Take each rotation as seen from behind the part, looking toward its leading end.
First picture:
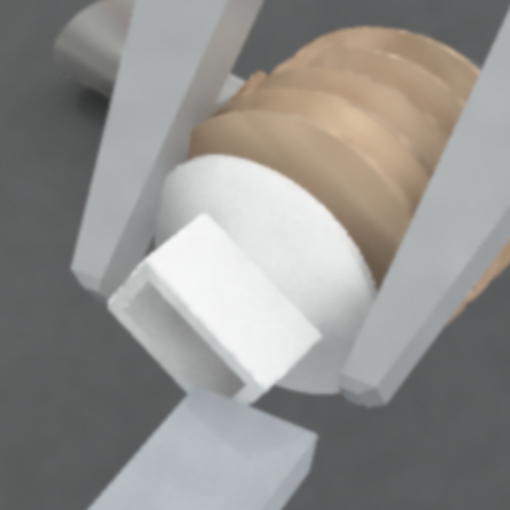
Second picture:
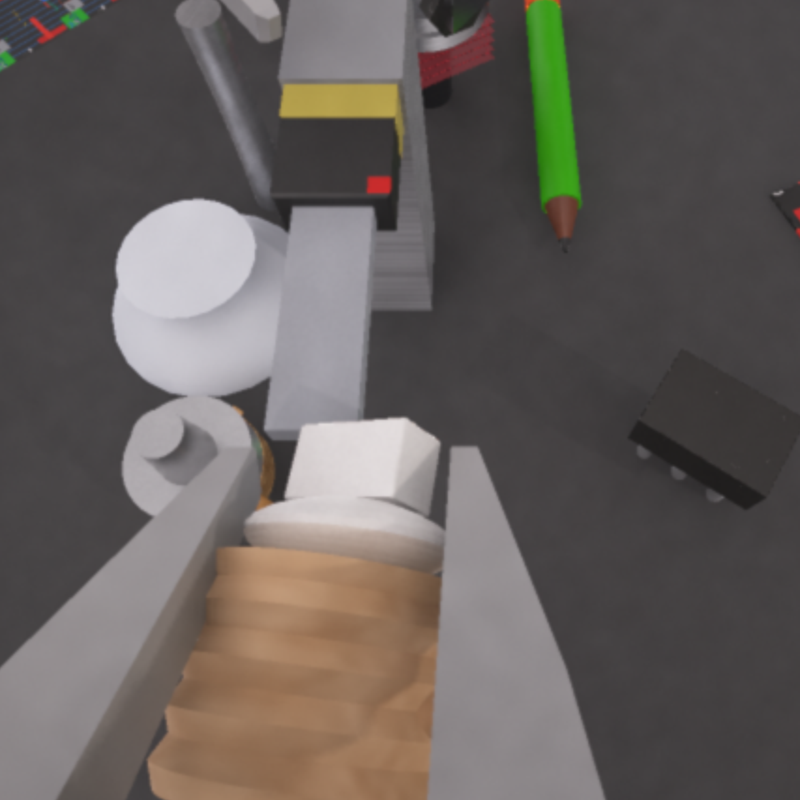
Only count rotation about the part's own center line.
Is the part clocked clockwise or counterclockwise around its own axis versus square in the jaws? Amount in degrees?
counterclockwise, 28°

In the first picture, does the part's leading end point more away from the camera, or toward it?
toward

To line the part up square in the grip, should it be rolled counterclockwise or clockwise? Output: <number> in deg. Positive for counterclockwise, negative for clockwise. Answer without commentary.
-28
